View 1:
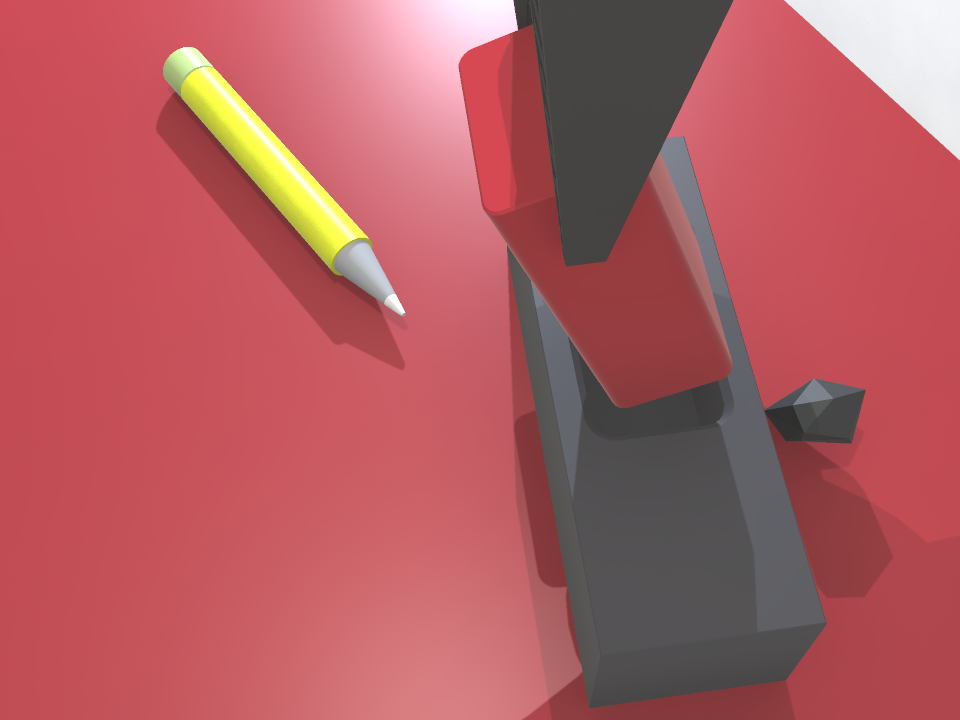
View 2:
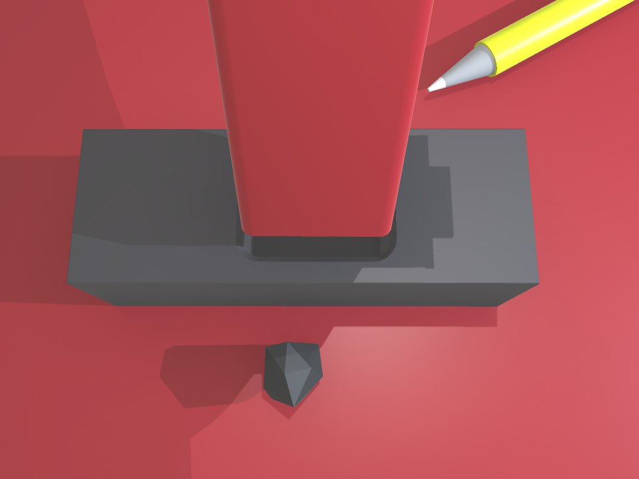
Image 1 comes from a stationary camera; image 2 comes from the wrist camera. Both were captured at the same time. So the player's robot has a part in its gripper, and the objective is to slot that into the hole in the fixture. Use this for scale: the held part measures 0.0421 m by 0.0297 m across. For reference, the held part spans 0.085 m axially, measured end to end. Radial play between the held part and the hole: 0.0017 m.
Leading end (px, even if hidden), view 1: [655, 320]
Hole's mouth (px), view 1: [644, 347]
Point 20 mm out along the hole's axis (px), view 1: [652, 304]
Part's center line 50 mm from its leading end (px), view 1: [596, 207]
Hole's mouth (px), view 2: [316, 203]
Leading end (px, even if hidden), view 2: [316, 196]
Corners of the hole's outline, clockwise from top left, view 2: [245, 154], [387, 154], [390, 255], [241, 255]
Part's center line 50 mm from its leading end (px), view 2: [318, 55]
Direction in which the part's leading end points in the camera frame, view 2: [-0.01, 0.57, 0.82]
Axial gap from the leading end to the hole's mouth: 12.1 mm
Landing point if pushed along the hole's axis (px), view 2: [316, 208]
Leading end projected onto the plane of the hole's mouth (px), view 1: [650, 346]

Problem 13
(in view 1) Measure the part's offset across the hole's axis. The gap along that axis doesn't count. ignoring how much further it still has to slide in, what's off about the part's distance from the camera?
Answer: it's too far

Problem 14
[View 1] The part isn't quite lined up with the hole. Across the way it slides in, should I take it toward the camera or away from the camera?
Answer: toward

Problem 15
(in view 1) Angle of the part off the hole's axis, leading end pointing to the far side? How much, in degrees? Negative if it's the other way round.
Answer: 7

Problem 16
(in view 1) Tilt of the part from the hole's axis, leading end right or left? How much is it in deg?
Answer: Right, 19°

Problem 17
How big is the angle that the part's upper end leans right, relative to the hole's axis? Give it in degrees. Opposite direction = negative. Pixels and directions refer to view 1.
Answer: -19
